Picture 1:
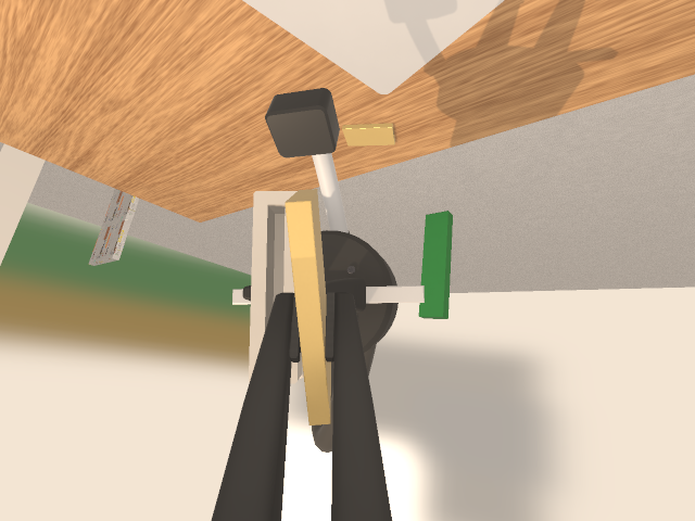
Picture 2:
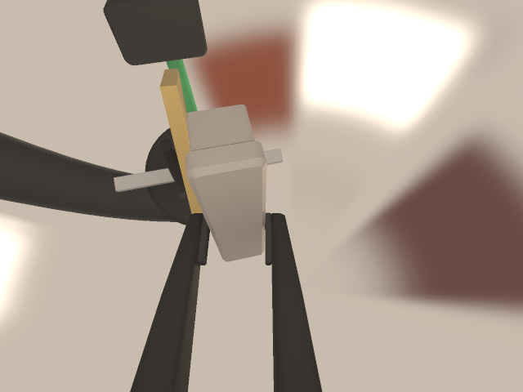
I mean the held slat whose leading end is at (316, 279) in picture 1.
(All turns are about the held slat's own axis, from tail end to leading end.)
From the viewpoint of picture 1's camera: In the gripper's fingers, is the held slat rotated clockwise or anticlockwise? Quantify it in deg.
anticlockwise, 3 deg
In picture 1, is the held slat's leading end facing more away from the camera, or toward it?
away
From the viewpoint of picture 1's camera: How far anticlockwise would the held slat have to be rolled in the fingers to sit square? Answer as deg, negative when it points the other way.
-3
